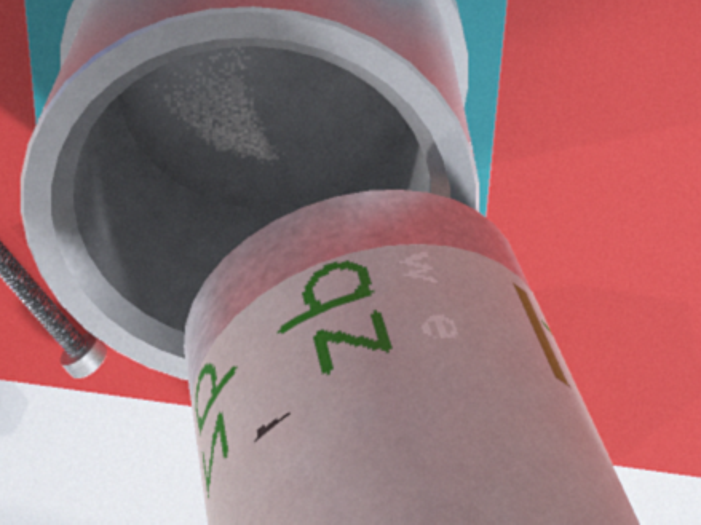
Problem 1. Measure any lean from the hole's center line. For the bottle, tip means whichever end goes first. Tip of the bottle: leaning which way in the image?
Left
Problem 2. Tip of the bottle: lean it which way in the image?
Right
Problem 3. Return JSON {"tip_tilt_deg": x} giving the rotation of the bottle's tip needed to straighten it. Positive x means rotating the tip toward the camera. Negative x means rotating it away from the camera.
{"tip_tilt_deg": -8}
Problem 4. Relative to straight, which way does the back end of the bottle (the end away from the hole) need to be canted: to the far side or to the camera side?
Camera side
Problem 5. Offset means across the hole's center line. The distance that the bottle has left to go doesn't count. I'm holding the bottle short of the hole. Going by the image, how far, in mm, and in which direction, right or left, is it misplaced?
11.5 mm, right
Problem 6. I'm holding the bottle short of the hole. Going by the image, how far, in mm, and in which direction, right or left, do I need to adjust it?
11.5 mm, left
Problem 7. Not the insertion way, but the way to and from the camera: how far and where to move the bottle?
9.5 mm closer to the camera
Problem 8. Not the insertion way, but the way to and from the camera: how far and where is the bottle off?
9.5 mm too far from the camera
